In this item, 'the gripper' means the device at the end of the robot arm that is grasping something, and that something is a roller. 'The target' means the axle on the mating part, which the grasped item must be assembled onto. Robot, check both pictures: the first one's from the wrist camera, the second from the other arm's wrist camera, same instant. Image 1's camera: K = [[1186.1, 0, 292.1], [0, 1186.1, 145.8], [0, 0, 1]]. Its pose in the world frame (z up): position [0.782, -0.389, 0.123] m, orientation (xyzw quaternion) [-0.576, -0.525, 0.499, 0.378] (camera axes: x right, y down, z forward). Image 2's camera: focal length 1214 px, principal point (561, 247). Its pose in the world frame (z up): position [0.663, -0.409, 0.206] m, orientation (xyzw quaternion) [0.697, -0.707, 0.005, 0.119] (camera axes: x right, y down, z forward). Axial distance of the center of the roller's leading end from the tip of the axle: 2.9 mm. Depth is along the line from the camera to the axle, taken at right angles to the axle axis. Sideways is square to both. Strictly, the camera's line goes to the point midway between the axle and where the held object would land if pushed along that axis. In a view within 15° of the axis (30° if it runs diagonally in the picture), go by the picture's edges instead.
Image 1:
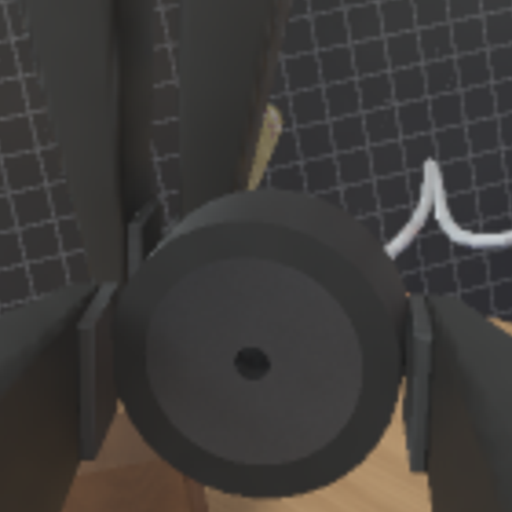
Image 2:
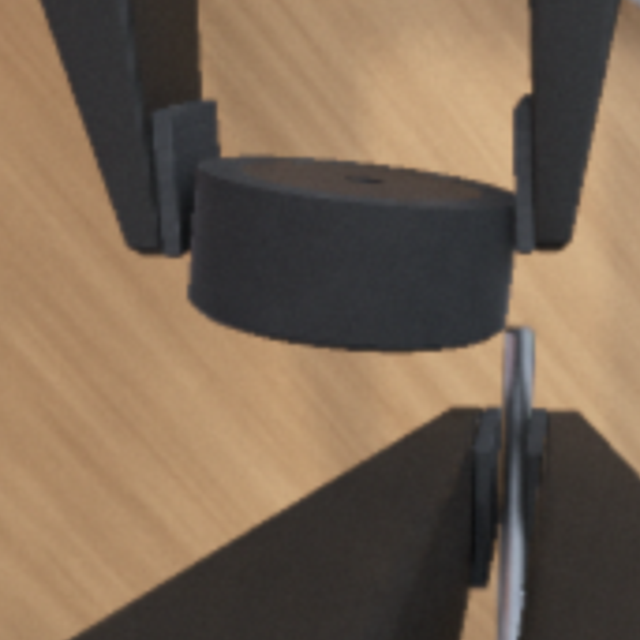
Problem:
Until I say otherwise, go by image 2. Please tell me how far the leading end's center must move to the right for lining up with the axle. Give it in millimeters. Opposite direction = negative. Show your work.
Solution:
Leading end at (350, 311), axle at (519, 325)
Gap along the axis ≈ 2.9 mm
Pushed straight on, it lands at (350, 336)
Its miss has a component of 169.2 px to the left
Scale that way ≈ 8.42 px/mm
Offset = 169.2 / 8.42 = 20.1 mm
Final answer: 20.1

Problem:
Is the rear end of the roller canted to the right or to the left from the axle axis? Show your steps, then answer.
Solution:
Leading end at (350, 311)
10 mm back along its center line: (358, 226)
If it were straight, that would be at (350, 226)
The difference has a component of 8.1 px to the right
At about 8.88 px/mm, that's 8.1 / 8.88 = 0.9 mm
Its rear end leans asin(0.9 / 10) = 5° that way, so its leading end points to the left
Final answer: Right

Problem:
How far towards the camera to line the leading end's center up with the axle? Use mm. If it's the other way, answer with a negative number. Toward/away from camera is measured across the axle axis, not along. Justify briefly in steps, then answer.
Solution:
Image 2: leading end at (350, 311), axle at (519, 325)
Image 1: leading end at (276, 317), axle at (140, 364)
Let g be the gap along the axis, d the offset away from image 2's camera, and s the offset to the right in image 2
s ≈ -20.1 mm
In image 2 it looks 1.1 mm out along the axis: 0.97 g + 0.22 d + 0.02 s = 1.1
In image 1 it looks -13.4 mm out along the axis: 0.45 g + 0.76 d + 0.48 s = -13.4
Solving: g = 3.1 mm, d = -6.8 mm
Final answer: -6.8
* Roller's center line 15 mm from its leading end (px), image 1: (252, 362)
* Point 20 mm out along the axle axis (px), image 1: (106, 431)
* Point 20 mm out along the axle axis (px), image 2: (524, 163)
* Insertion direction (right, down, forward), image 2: [-0.03, 0.99, 0.16]
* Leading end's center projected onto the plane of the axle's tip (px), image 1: (278, 309)

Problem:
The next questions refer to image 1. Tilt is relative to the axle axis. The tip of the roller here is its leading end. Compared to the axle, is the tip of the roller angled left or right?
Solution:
Right.
